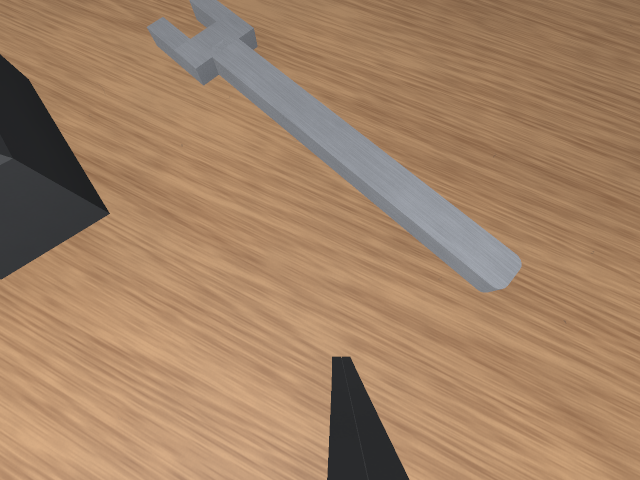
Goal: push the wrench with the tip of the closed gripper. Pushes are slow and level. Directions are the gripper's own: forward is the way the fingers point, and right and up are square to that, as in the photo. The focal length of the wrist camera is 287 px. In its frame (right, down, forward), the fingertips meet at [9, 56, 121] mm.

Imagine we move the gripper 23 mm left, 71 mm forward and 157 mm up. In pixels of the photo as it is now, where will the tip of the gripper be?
[293, 61]

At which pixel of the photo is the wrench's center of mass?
[303, 117]

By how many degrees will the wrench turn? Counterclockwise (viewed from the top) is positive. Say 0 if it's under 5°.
0
